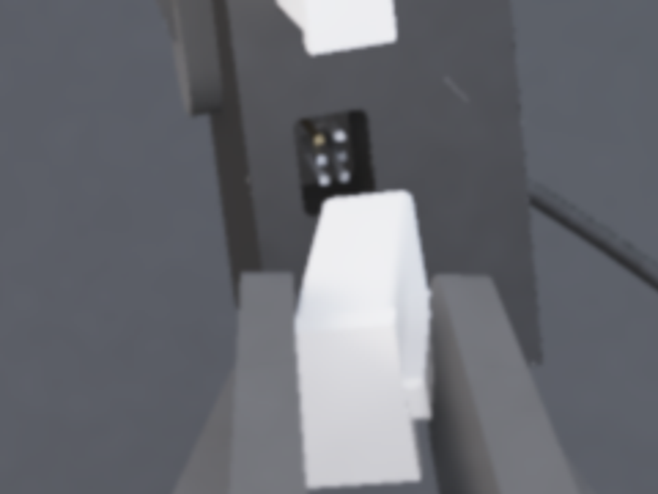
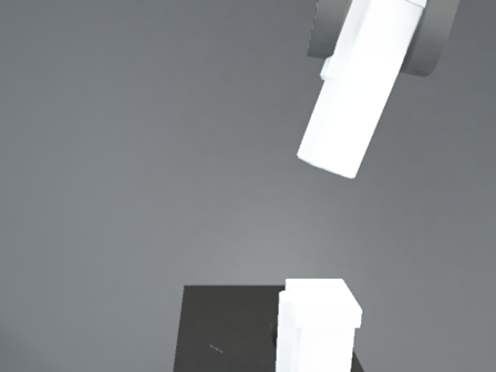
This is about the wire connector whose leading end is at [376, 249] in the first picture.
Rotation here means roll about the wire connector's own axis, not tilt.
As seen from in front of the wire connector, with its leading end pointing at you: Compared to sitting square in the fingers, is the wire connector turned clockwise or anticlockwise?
Clockwise

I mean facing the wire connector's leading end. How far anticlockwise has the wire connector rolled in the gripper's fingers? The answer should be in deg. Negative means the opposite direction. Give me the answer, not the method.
-11

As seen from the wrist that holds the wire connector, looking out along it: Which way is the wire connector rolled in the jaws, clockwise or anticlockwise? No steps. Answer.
Anticlockwise

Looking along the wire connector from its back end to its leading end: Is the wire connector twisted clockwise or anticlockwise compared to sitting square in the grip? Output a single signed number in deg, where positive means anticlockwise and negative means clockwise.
11
